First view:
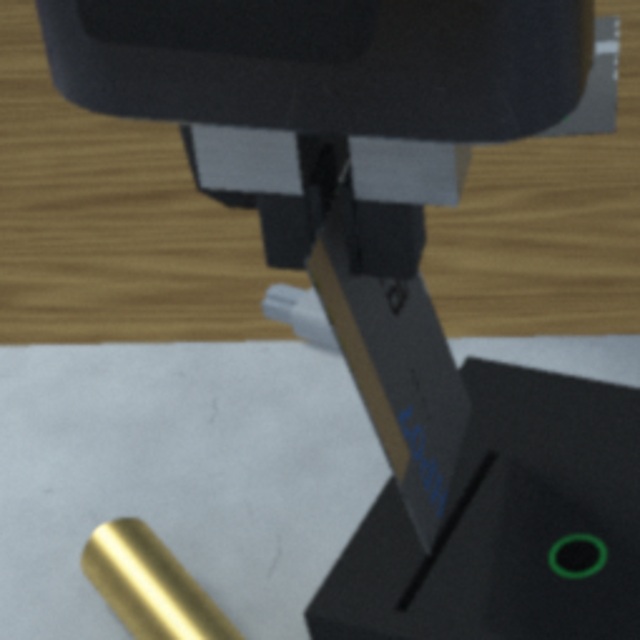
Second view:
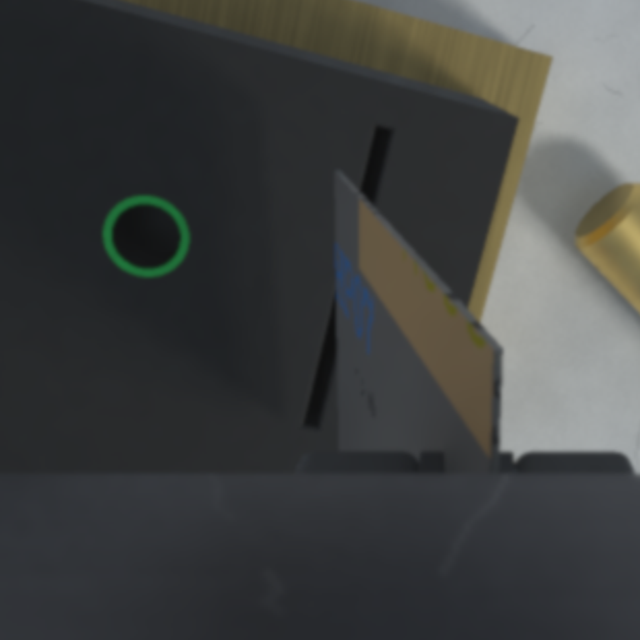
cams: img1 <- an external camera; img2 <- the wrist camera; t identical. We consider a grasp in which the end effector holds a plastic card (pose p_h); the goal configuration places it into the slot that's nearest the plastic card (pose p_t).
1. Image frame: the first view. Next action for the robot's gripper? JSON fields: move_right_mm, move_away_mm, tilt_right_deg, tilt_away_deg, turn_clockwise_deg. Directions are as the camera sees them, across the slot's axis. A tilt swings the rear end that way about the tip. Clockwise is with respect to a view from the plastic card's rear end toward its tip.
{"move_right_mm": -2.8, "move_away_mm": -4.8, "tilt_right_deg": 8, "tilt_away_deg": -6, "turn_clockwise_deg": 14}
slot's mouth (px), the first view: [449, 527]
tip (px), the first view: [450, 477]
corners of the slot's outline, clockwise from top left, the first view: [489, 450], [499, 452], [405, 611], [395, 608]
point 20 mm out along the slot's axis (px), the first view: [437, 469]
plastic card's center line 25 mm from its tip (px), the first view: [419, 399]
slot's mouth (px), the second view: [345, 282]
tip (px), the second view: [339, 331]
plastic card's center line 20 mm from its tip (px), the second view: [361, 373]
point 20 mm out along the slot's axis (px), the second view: [345, 311]
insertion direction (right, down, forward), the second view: [-0.15, -0.24, 0.96]
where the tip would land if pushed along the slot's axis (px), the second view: [340, 312]
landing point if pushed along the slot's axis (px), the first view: [457, 511]
